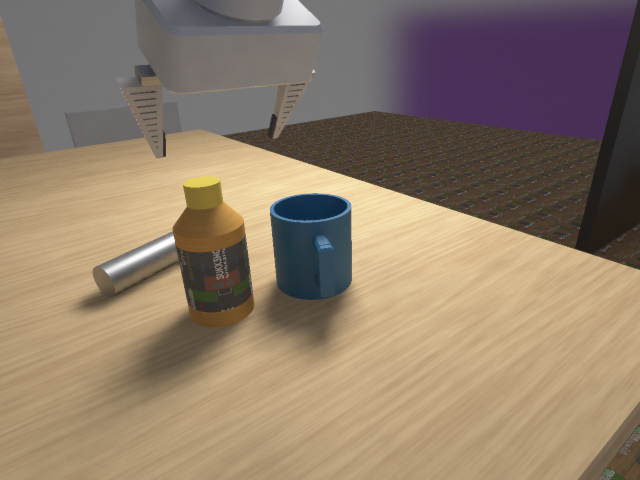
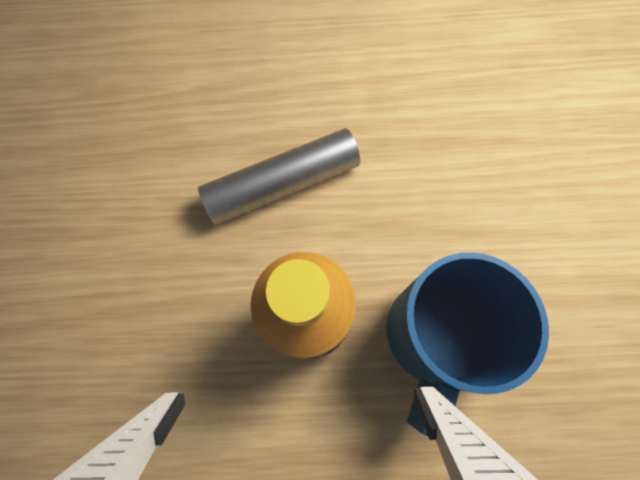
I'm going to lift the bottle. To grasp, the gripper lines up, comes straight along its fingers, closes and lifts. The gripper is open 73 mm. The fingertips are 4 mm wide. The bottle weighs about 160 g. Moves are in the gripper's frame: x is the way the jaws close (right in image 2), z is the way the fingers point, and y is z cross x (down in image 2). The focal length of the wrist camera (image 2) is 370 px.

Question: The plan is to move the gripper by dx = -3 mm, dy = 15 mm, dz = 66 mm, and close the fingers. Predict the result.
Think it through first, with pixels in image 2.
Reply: Open fingertips: [230, 343] and [376, 339]
Their height above the table: 85 mm
Way in: clear.
The fingers overlap it by 4 mm from their tips.
They meet a corner or a slope.
That's too steep for friction to hold.
Answer: It slips out as the fingers close.

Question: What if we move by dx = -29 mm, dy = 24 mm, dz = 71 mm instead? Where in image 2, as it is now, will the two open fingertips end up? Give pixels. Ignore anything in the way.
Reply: [185, 356] and [324, 353]
